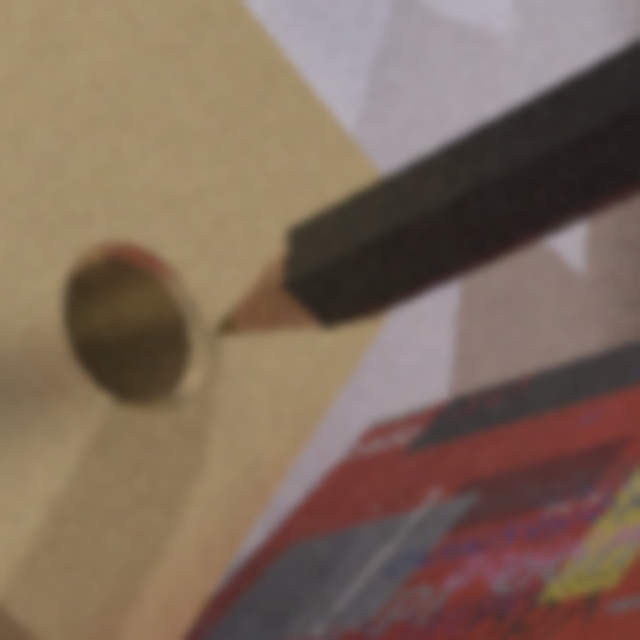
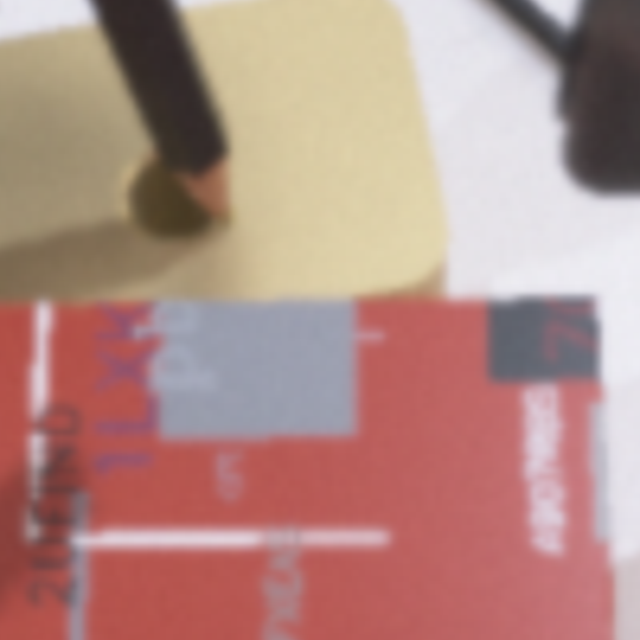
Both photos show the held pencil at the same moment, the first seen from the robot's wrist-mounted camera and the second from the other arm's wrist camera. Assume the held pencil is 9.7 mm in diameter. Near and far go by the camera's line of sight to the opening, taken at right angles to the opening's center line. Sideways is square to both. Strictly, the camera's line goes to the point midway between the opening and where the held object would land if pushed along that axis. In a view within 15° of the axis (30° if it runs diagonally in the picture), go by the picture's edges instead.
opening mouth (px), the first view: (136, 328)
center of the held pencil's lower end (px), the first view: (220, 330)
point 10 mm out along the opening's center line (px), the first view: (217, 297)
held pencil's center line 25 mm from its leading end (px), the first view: (381, 249)
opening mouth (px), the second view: (173, 193)
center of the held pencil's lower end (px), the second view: (228, 224)
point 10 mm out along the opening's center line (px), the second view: (166, 157)
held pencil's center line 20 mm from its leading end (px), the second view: (191, 135)
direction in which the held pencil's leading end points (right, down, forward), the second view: [0.19, 0.44, 0.88]
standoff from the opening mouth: 0.2 mm
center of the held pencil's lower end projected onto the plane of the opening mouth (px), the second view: (228, 225)
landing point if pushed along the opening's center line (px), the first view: (218, 330)
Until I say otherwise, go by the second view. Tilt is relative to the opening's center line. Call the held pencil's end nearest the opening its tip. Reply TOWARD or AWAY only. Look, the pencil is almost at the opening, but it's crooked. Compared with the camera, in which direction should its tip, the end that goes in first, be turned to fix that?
AWAY
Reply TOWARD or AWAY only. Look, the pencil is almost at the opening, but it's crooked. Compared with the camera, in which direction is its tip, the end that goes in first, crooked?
TOWARD
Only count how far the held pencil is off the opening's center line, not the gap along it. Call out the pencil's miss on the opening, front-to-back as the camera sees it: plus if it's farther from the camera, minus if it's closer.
-5.8 mm
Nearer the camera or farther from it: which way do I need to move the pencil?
Farther from it.
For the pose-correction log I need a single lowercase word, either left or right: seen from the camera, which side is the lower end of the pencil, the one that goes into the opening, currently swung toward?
right
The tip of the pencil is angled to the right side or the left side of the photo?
It is angled to the right side.
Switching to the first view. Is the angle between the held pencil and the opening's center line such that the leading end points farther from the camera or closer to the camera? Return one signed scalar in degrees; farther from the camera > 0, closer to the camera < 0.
+10.6
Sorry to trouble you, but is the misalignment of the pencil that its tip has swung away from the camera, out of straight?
Yes
